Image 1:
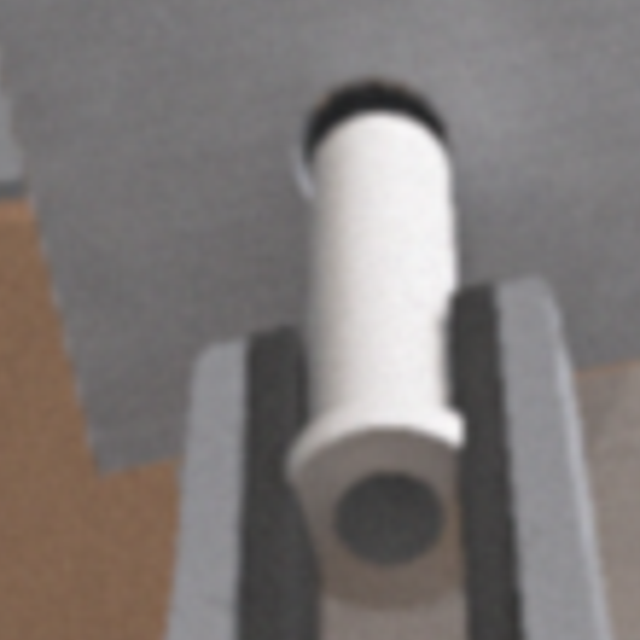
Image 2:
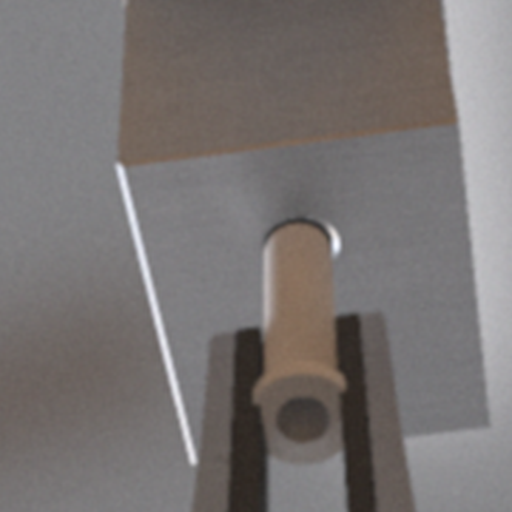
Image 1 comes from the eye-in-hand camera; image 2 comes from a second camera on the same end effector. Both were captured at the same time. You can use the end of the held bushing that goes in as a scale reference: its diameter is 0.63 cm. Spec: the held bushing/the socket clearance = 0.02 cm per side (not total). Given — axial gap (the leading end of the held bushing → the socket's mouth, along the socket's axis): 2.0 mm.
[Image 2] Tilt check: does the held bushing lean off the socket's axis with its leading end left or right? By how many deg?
Right, 0.8°
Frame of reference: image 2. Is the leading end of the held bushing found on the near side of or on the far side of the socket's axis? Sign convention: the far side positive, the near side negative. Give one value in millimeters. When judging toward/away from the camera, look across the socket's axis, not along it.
-0.8
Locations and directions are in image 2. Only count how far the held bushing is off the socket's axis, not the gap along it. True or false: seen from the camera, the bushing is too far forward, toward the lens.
True
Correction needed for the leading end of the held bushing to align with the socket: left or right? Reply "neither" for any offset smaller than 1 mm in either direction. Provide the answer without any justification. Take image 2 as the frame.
neither
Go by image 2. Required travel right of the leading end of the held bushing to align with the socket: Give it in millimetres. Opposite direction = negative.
0.2
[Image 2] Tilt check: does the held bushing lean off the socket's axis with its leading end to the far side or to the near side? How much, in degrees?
Far side, 15.1°
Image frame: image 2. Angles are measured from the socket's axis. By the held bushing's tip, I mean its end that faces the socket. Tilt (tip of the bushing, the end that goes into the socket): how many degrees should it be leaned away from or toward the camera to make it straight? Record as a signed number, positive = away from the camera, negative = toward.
-15.1°
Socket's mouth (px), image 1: [373, 153]
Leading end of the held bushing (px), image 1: [378, 178]
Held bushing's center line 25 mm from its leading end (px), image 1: [387, 459]
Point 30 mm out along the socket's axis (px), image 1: [343, 306]
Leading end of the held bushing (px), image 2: [298, 254]
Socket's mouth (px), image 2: [300, 246]
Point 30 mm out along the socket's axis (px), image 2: [315, 487]
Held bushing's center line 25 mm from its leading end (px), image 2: [302, 390]
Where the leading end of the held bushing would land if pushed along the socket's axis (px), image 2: [297, 240]
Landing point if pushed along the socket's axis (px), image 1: [380, 169]
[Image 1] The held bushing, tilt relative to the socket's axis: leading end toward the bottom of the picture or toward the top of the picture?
Up
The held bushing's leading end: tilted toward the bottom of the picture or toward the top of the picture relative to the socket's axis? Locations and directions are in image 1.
Up
